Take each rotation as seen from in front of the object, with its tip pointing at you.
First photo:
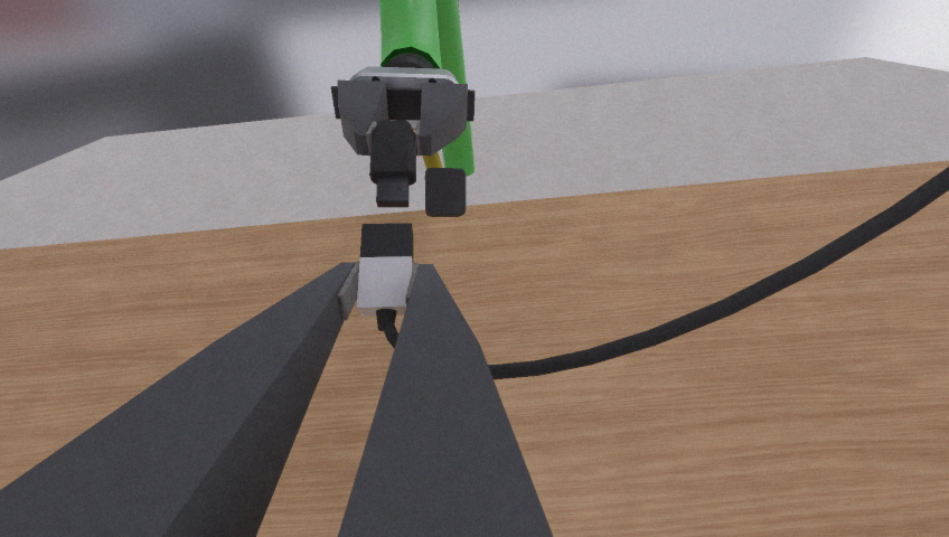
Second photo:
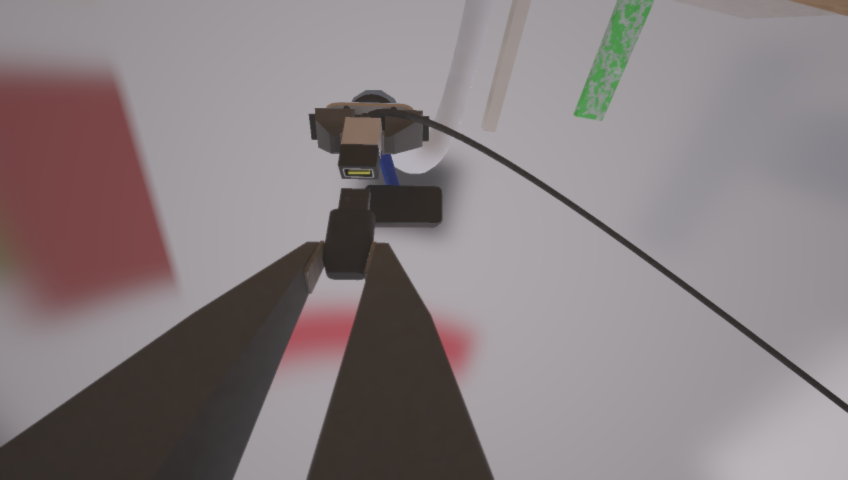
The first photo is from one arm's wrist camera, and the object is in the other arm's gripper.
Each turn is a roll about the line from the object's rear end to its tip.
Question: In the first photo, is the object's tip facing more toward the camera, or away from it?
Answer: toward
